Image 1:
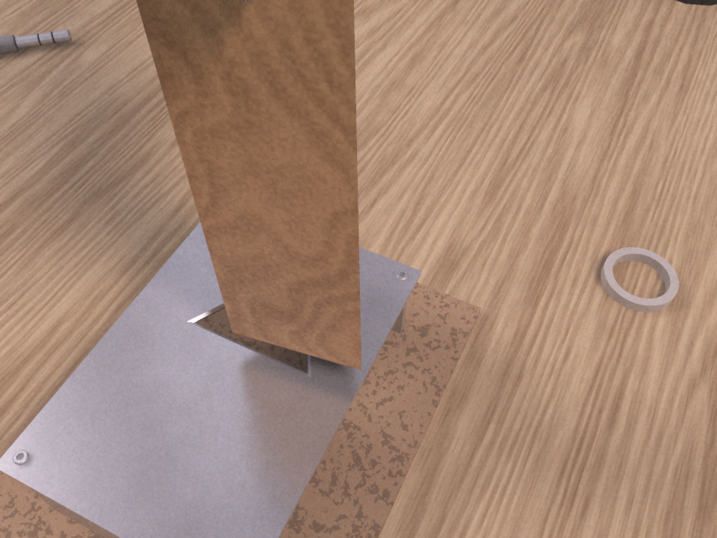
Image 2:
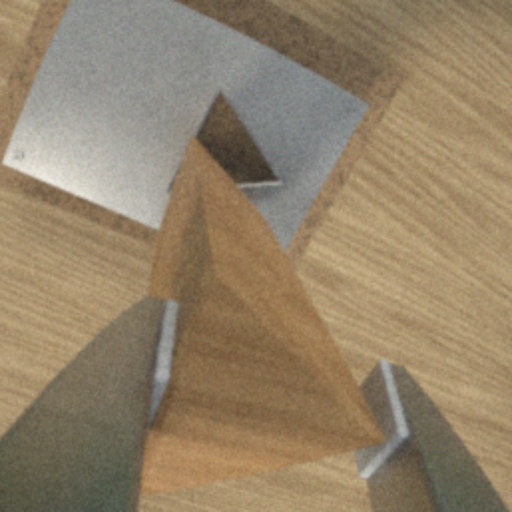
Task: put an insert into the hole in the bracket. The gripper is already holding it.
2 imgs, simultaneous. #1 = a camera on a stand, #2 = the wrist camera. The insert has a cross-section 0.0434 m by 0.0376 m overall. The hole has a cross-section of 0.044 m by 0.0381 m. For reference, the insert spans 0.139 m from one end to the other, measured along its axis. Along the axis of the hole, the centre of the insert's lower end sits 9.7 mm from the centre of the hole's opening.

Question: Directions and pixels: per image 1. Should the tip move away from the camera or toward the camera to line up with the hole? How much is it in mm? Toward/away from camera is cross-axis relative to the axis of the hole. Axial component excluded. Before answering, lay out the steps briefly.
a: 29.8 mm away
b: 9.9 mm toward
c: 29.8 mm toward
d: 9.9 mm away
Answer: Tip at (310, 321), hole at (268, 317)
Gap along the axis ≈ 9.7 mm
Pushed straight in, it lands at (311, 337)
Its miss has a component of 24.8 px toward the camera
Scale that way ≈ 2.5 px/mm
Offset = 24.8 / 2.5 = 9.9 mm
Answer: d
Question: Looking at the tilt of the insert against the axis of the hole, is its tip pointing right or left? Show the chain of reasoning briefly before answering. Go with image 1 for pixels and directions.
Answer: Tip at (310, 321)
50 mm back along its center line: (297, 215)
If it were straight, that would be at (303, 218)
The difference has a component of 5.6 px left
At about 3.79 px/mm, that's 5.6 / 3.79 = 1.5 mm
Its tail end leans asin(1.5 / 50) = 2° that way, so its tip points right
Answer: Right
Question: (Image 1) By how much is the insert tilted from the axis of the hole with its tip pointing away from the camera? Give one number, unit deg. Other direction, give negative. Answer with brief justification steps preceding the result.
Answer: Tip at (310, 321)
50 mm back along its center line: (297, 215)
If it were straight, that would be at (303, 218)
The difference has a component of 3.7 px away from the camera
At about 2.82 px/mm, that's 3.7 / 2.82 = 1.3 mm
Its tail end leans asin(1.3 / 50) = 1° that way, so its tip points toward the camera
Answer: -1
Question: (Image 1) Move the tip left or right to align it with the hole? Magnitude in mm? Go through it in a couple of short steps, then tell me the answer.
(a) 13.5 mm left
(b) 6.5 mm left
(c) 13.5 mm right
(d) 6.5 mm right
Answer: Tip at (310, 321), hole at (268, 317)
Gap along the axis ≈ 9.7 mm
Pushed straight in, it lands at (311, 337)
Its miss has a component of 40.3 px right
Scale that way ≈ 2.98 px/mm
Offset = 40.3 / 2.98 = 13.5 mm
Answer: a
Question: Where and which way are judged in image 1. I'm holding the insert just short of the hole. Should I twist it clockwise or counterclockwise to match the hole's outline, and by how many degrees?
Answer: Clockwise, 7 degrees.
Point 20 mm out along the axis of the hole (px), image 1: (263, 282)
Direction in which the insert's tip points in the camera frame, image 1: [0.01, 0.63, 0.78]
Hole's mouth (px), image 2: (223, 154)
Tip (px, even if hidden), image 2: (203, 197)
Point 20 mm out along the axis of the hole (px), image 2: (226, 164)
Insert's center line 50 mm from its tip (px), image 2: (210, 235)
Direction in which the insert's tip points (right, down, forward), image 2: [-0.18, -0.42, 0.89]
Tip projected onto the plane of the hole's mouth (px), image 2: (203, 191)
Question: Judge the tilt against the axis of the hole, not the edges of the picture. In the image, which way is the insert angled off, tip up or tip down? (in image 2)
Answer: Tip down
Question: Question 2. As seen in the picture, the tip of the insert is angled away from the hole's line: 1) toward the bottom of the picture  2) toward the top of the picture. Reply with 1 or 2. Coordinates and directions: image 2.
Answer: 1
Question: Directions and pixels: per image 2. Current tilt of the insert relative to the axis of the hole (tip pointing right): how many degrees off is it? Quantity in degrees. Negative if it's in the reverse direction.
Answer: -1
